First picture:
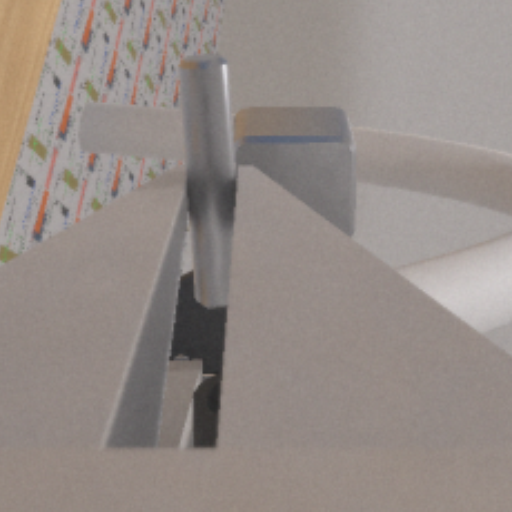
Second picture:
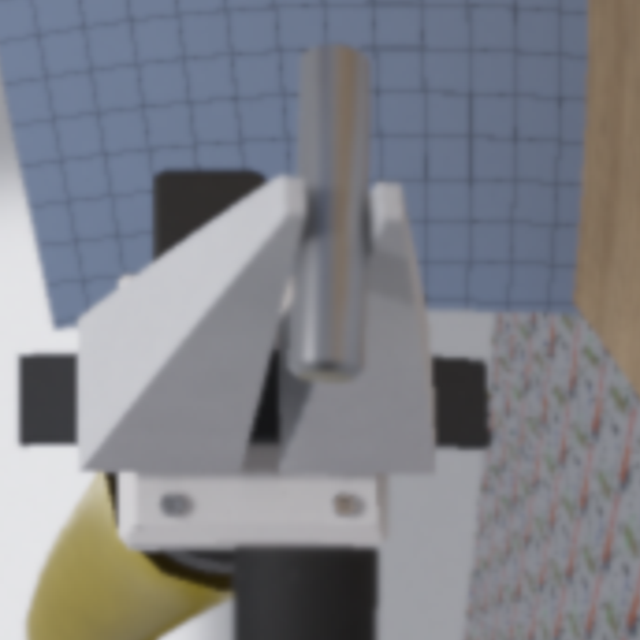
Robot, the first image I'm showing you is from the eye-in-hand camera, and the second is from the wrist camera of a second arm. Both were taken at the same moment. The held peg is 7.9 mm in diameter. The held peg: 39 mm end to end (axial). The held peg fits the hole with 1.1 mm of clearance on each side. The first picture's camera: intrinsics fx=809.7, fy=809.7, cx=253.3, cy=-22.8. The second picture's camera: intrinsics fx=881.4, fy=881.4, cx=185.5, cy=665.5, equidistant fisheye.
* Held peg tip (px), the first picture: (220, 300)
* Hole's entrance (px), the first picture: (236, 397)
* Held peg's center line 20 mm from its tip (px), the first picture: (211, 177)
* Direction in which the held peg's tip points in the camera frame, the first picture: [0.07, 0.99, 0.09]
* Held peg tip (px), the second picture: (325, 377)
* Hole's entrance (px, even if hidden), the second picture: (306, 547)
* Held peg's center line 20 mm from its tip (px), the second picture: (332, 201)
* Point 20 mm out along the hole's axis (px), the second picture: (306, 354)
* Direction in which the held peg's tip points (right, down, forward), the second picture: [-0.06, 0.99, 0.14]
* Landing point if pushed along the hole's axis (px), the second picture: (325, 549)
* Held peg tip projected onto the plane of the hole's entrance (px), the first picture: (223, 403)

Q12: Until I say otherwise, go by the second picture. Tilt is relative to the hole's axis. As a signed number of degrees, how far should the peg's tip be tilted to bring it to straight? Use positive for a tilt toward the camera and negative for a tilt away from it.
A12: +2°

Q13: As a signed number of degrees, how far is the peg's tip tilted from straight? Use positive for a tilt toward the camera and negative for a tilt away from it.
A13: -2°

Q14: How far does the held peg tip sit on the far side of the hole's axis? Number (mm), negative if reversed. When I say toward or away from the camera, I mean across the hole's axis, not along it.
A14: 2

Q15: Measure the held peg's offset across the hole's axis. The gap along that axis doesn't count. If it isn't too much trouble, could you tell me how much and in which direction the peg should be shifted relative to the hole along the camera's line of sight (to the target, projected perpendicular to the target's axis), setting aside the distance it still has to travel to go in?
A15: 2 mm toward the camera

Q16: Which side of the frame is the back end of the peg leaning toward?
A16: Right

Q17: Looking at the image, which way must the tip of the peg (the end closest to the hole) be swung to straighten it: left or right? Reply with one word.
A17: right

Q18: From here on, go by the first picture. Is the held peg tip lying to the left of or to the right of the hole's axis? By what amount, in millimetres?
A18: 2 mm left

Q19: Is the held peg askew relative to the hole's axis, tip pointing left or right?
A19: Right

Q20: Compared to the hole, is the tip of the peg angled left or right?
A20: Right.
